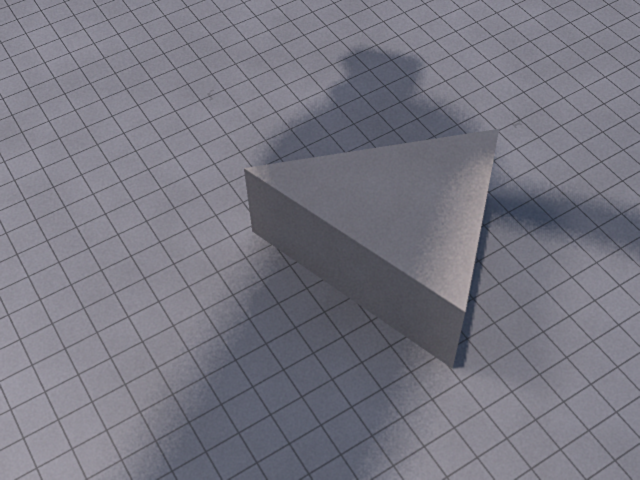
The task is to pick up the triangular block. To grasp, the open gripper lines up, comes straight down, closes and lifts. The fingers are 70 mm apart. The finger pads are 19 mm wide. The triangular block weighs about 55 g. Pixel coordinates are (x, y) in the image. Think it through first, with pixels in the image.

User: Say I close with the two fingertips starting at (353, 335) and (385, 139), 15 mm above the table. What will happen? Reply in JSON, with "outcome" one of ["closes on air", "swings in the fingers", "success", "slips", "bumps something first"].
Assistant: Way in: clear.
The fingers overlap it by 14 mm from their tips.
Width at the pads: 43 mm
Once gripped, the pads press on it about 25° from head-on.
Weight: about 55 g
Center of mass: (398, 230), 7 mm horizontally from the middle of where it's gripped
The pads can hold that.
Answer: {"outcome": "success"}
